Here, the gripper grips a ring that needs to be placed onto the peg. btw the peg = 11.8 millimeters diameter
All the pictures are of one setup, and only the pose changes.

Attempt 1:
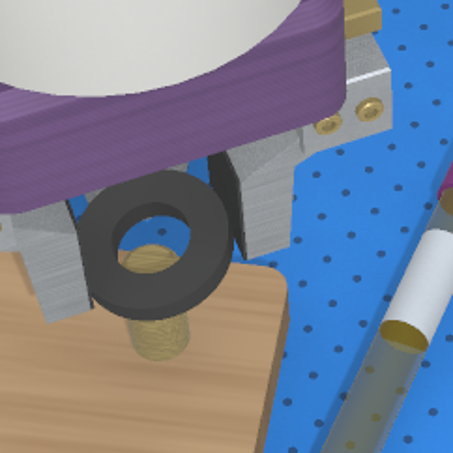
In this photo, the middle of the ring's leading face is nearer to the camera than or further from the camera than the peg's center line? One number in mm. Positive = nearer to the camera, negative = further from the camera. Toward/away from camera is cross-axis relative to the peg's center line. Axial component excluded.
0
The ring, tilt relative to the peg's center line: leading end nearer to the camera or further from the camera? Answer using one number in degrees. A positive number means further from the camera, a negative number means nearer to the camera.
6.1

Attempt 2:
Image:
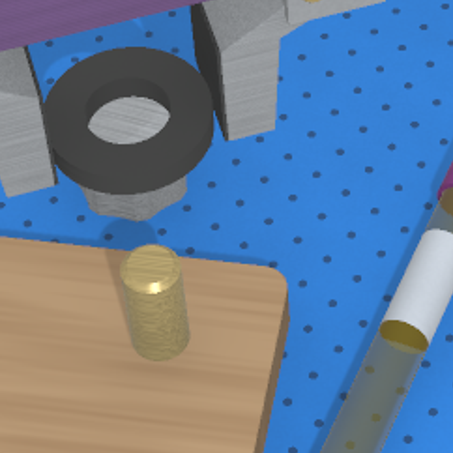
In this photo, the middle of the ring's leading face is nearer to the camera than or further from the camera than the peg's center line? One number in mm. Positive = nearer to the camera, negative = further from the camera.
0
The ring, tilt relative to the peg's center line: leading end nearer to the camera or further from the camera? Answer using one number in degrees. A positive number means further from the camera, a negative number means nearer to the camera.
0.0

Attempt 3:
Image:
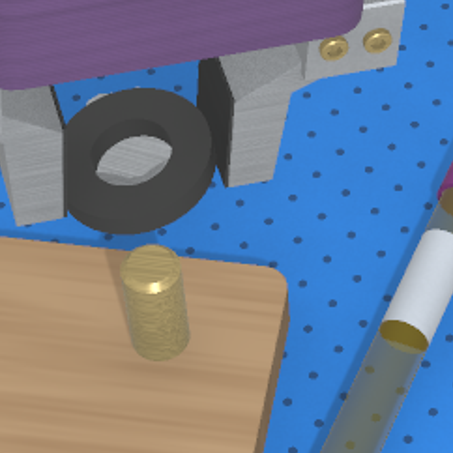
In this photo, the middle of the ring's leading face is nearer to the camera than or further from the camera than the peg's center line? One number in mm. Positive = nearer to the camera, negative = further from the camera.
-5
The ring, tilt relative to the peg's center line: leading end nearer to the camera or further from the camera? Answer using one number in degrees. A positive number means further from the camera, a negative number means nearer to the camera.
0.7

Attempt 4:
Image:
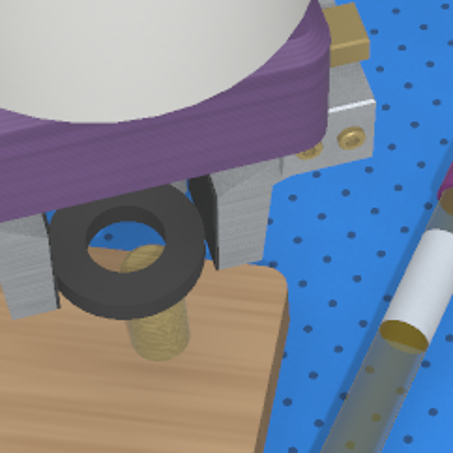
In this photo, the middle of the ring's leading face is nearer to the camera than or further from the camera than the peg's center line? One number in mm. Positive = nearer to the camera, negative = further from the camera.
-2
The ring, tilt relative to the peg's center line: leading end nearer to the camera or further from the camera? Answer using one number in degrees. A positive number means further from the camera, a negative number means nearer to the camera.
2.7

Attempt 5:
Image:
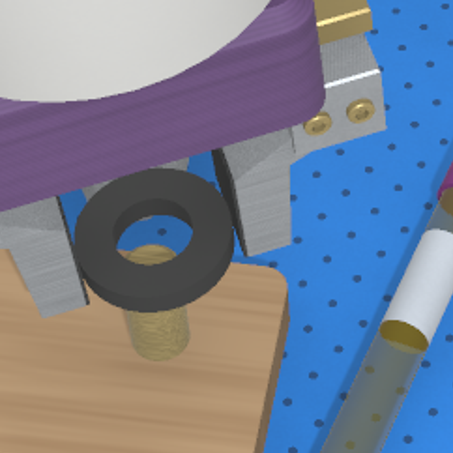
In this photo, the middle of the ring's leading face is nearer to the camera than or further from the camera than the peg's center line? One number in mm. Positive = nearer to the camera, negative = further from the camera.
0
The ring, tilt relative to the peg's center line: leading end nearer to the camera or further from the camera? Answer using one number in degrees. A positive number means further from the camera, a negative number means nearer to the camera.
0.5

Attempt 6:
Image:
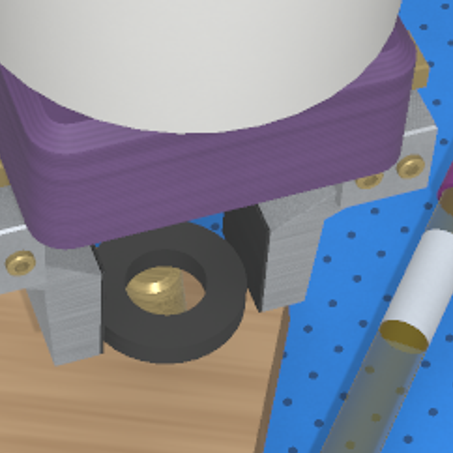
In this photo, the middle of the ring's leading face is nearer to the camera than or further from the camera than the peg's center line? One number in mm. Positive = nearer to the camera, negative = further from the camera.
12
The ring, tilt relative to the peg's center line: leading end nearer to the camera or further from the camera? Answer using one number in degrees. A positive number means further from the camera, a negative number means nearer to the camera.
-0.8

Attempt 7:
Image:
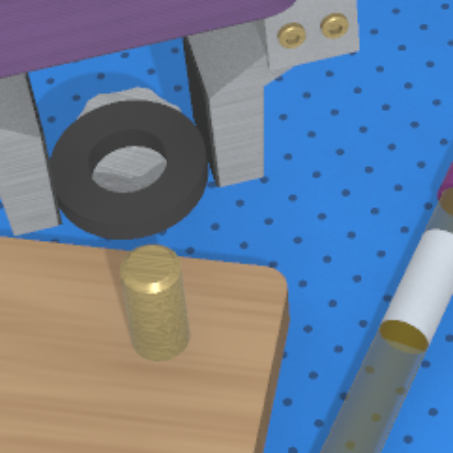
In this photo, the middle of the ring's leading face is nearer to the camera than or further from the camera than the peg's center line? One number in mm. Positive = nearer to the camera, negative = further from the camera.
-15
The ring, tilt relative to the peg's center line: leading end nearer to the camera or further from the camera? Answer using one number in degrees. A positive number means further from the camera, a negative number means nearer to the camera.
0.3

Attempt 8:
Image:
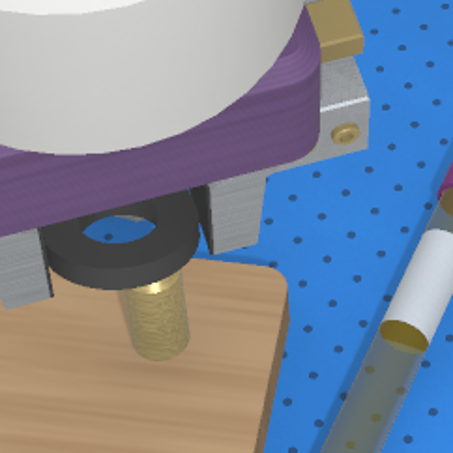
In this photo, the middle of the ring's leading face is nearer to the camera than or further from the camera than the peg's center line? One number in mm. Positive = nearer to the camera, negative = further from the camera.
0
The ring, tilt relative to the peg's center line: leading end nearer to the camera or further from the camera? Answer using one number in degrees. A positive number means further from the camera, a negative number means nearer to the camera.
-14.4
